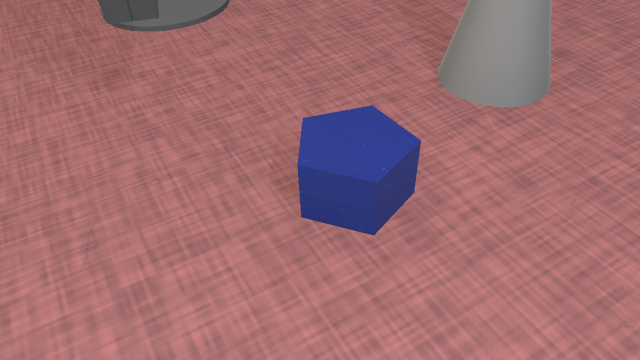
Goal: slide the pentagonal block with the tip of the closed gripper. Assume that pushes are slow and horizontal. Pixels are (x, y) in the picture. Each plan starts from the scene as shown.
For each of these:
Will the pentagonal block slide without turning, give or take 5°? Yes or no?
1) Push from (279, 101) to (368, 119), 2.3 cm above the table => No
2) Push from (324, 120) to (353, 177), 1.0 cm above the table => Yes
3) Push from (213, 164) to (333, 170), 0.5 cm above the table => No
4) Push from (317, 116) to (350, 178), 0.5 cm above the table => Yes
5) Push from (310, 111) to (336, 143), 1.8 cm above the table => Yes
